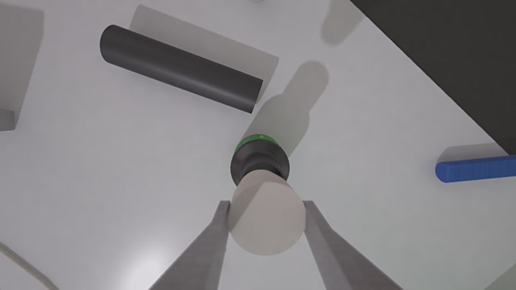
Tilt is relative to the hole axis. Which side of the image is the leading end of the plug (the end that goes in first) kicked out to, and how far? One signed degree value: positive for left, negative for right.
2°
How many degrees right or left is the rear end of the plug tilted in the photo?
2° right.
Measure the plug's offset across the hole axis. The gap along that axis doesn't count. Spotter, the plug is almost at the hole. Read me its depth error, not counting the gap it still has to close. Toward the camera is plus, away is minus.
+7.9 mm
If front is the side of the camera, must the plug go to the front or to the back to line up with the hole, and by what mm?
To the back, 7.9 mm.
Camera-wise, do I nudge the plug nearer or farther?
farther
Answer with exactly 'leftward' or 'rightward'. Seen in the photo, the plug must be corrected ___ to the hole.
rightward
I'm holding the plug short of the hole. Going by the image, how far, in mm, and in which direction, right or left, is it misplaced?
1.9 mm, left
